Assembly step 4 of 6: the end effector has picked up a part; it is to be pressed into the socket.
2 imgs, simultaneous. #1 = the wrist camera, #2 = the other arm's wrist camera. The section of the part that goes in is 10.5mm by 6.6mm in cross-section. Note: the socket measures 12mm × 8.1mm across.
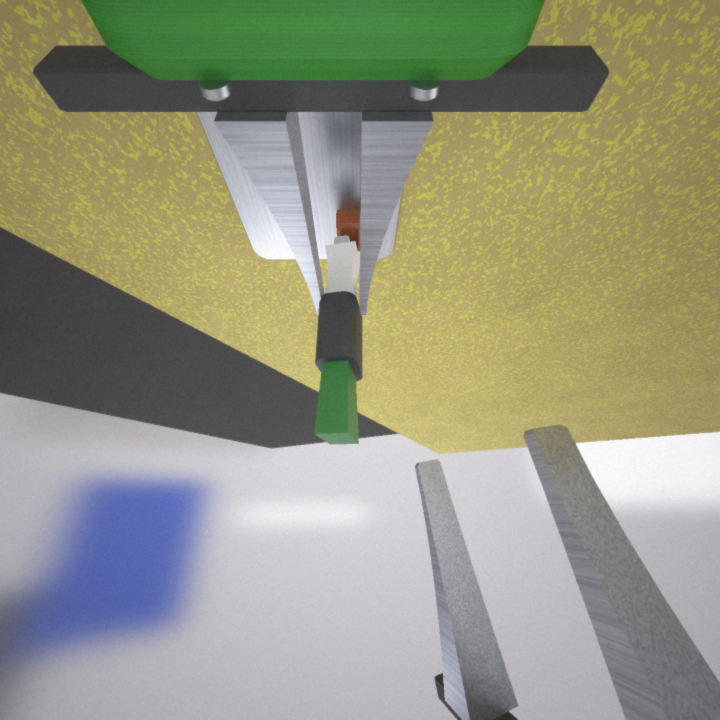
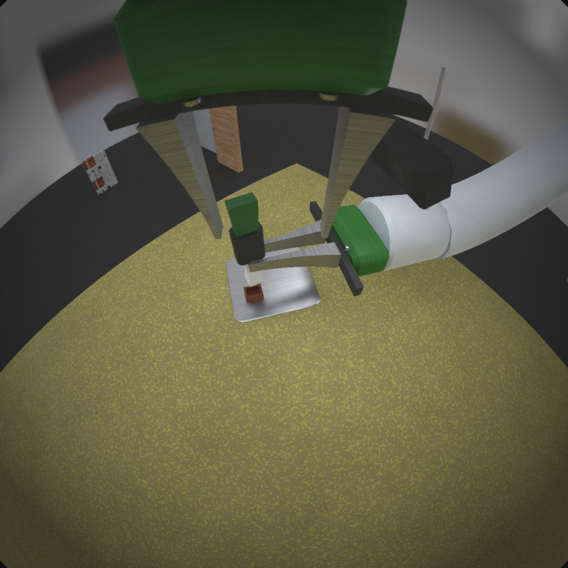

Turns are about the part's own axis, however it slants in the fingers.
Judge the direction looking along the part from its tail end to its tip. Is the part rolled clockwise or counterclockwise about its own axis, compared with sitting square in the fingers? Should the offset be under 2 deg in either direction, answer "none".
Counterclockwise
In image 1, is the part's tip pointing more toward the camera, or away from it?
Away
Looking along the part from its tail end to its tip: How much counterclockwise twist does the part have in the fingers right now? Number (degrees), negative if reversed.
10
